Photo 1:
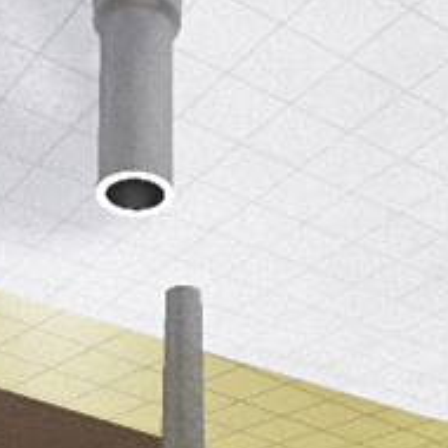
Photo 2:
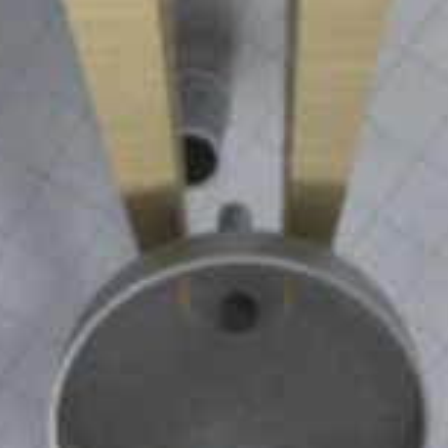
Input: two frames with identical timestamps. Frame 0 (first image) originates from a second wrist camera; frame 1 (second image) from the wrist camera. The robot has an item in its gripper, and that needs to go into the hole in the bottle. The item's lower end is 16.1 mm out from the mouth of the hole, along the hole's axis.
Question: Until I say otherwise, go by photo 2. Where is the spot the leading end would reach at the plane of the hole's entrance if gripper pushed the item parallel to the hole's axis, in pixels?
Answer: [234, 193]
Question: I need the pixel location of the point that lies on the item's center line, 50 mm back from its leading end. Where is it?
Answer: [237, 318]
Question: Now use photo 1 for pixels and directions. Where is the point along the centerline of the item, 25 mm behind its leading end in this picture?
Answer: [183, 418]
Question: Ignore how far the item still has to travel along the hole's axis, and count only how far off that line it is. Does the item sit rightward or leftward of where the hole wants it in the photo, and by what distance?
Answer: Rightward, 9 mm
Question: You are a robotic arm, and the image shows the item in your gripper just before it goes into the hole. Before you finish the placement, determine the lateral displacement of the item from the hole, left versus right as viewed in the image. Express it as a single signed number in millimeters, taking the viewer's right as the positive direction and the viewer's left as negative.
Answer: +9 mm
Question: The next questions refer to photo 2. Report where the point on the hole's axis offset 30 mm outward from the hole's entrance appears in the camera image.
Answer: [186, 205]
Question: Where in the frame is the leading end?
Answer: [234, 218]
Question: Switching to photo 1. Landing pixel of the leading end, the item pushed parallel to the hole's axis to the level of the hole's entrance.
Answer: [183, 216]
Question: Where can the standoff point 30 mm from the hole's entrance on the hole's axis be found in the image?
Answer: [133, 344]
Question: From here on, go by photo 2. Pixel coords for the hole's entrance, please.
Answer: [190, 160]
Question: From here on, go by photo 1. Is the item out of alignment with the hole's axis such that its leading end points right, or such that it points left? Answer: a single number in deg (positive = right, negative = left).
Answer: 0
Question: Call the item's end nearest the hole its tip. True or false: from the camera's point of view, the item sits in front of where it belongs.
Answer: False
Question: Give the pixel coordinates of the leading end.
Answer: [183, 293]
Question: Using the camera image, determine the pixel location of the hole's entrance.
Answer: [135, 194]
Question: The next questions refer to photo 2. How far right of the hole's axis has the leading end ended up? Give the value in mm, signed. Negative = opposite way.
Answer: 9
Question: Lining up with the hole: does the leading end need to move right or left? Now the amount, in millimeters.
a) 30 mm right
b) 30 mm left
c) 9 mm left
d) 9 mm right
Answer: c
